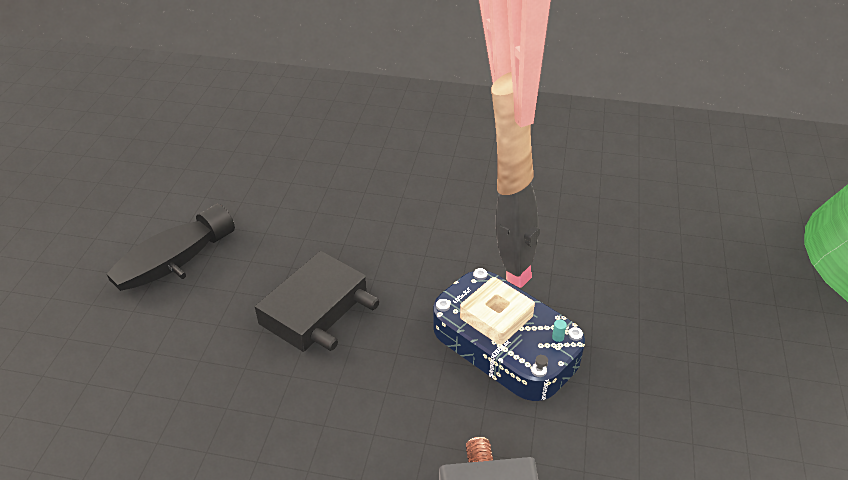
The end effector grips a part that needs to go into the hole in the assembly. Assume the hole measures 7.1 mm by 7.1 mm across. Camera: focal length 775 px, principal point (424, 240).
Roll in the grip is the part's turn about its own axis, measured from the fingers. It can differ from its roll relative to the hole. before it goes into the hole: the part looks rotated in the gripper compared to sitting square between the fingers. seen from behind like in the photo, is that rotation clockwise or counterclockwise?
counterclockwise
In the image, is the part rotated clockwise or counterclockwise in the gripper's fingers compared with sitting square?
counterclockwise
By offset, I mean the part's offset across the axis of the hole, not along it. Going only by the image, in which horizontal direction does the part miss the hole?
Rightward
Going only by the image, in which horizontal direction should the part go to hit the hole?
Leftward
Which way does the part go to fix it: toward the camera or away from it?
Toward the camera, 2.8 mm.
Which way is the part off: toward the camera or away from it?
Away from the camera, 2.8 mm.
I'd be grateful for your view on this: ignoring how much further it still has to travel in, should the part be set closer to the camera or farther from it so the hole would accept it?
closer
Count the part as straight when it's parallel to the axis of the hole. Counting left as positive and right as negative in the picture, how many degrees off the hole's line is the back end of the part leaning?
6.1°
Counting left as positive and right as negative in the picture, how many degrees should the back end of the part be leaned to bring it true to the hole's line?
-6.1°
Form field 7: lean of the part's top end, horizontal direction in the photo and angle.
Left, 6.1°
